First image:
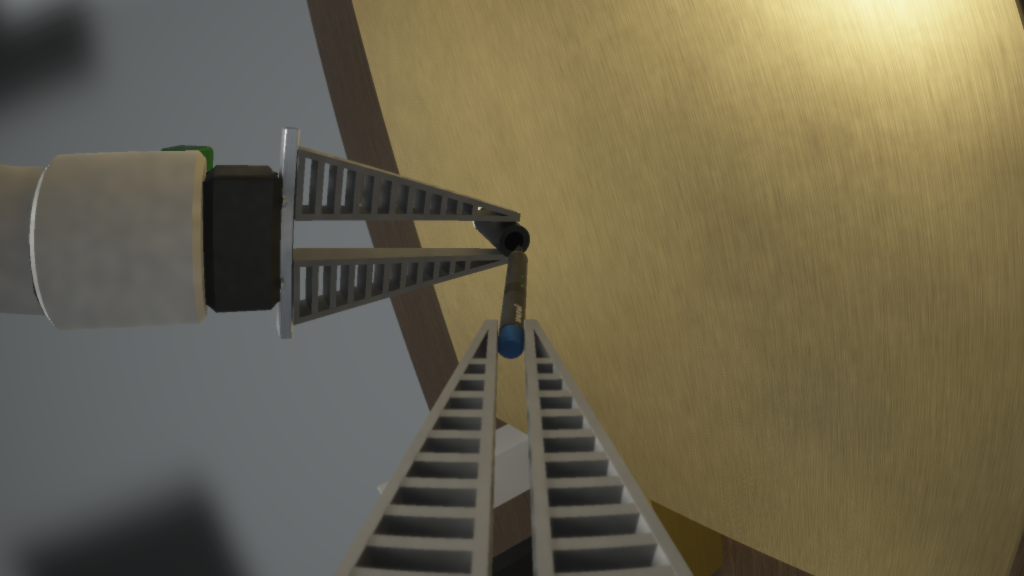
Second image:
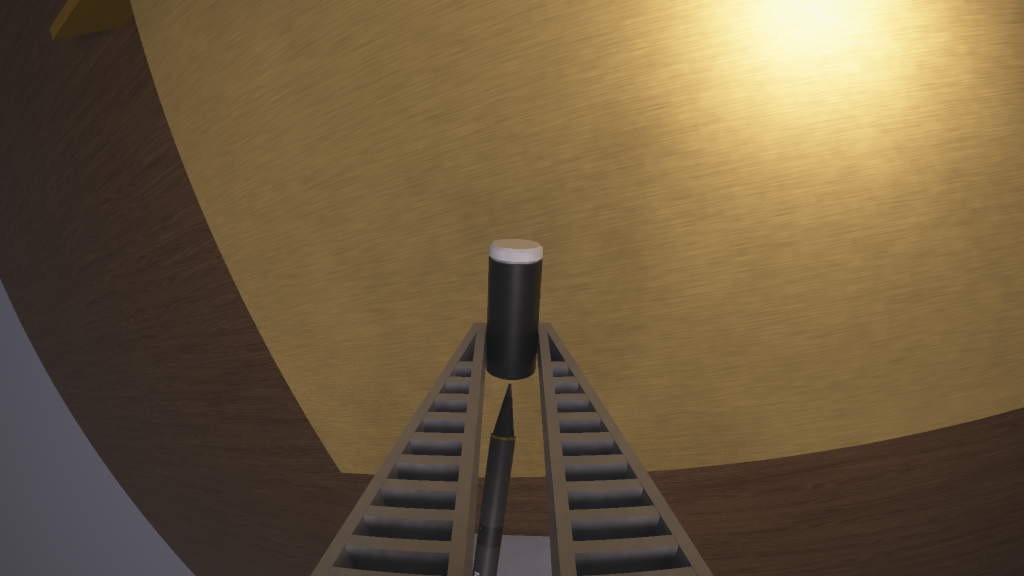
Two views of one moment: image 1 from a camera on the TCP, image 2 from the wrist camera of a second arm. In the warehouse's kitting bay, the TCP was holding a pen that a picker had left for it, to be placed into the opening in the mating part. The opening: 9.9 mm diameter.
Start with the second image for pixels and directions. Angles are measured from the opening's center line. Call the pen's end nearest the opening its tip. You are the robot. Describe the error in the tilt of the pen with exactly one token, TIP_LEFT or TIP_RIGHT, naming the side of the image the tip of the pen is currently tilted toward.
TIP_RIGHT

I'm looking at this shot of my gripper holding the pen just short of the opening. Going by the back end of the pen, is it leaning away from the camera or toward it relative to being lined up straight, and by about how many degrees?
Toward the camera, 24°

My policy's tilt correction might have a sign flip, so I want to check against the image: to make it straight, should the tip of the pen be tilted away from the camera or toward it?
The tip should be tilted toward the camera.
